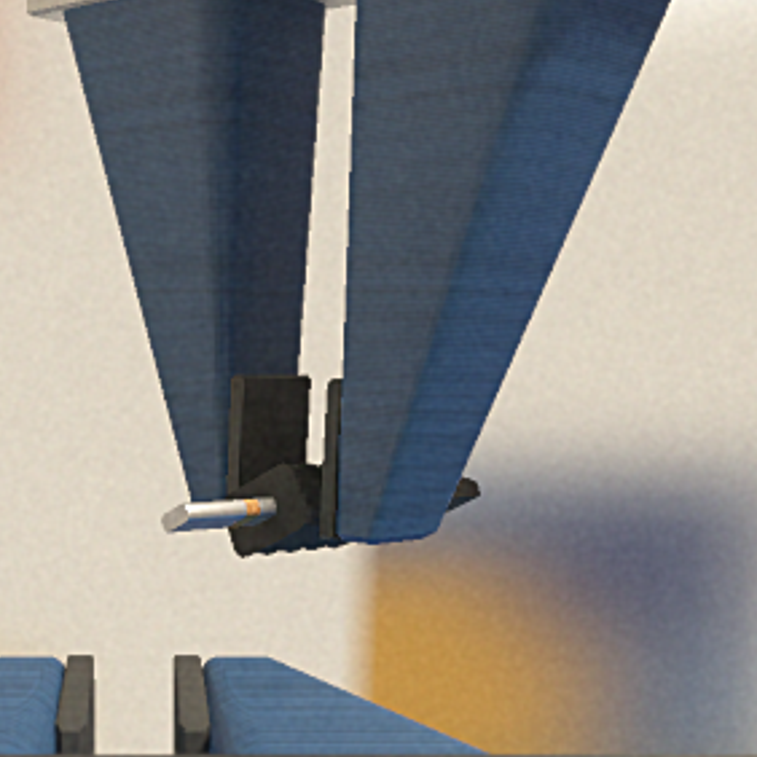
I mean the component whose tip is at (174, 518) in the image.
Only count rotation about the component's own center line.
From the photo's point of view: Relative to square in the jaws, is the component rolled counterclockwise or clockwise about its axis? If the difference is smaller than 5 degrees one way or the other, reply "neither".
Counterclockwise
